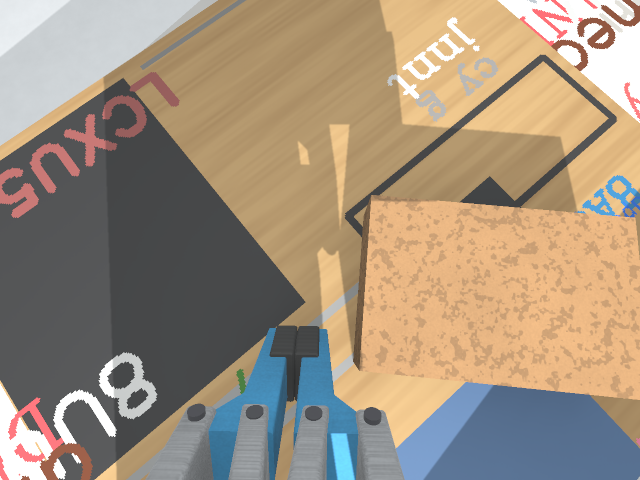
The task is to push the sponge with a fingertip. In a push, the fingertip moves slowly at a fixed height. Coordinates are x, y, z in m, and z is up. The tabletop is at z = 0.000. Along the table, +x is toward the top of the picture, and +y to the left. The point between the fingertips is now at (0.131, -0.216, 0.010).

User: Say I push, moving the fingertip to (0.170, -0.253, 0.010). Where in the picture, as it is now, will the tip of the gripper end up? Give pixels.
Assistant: (389, 249)

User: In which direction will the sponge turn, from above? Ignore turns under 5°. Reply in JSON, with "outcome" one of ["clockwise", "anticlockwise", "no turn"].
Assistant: {"outcome": "clockwise"}

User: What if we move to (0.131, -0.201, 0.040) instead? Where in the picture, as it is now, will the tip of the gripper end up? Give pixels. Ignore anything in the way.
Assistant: (240, 355)

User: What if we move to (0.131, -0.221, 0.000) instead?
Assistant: (311, 346)

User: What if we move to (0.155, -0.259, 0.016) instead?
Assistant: (410, 285)

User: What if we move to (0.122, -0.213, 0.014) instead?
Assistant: (289, 373)

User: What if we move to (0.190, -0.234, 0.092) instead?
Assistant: (363, 71)
